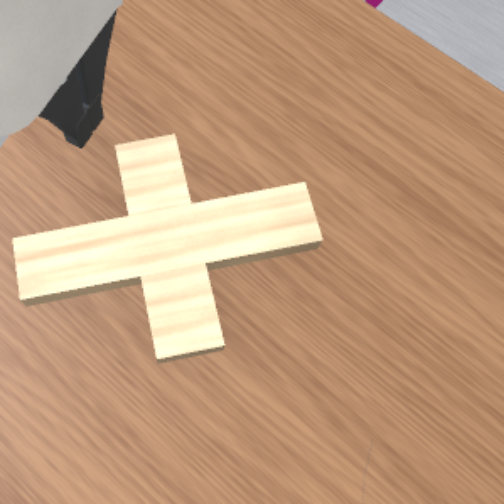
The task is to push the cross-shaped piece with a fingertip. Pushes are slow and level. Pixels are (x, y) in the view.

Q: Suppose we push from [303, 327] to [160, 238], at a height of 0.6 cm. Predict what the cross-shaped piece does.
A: It slides along with almost no turn.
